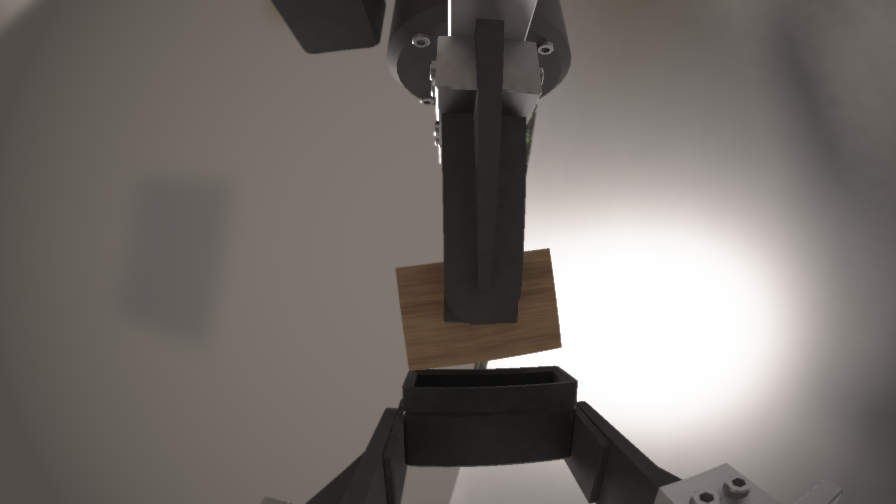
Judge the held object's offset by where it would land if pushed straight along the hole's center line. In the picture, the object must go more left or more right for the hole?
More right
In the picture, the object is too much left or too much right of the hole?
Too much left
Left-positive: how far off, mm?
1.4 mm
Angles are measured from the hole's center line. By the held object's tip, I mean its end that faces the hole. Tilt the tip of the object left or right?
Left
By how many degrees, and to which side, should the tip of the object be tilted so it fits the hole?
7° to the left
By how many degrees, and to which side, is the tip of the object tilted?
7° to the right
